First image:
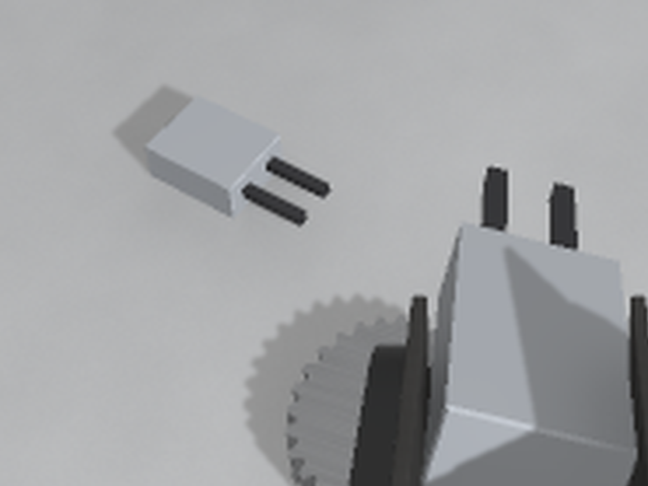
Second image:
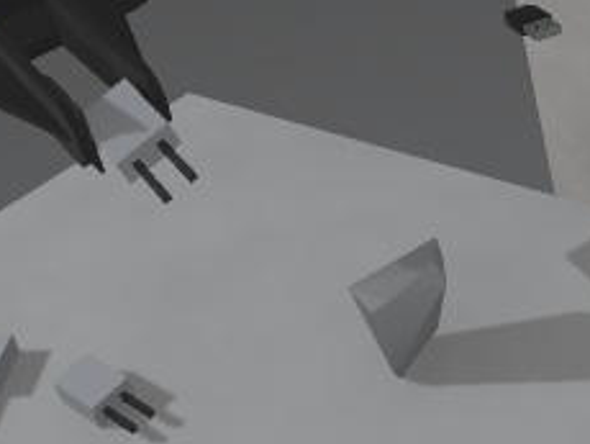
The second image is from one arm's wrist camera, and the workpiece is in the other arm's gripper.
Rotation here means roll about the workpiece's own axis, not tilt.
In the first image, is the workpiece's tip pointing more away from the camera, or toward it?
Away
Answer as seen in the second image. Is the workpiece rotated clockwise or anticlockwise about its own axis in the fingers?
Anticlockwise
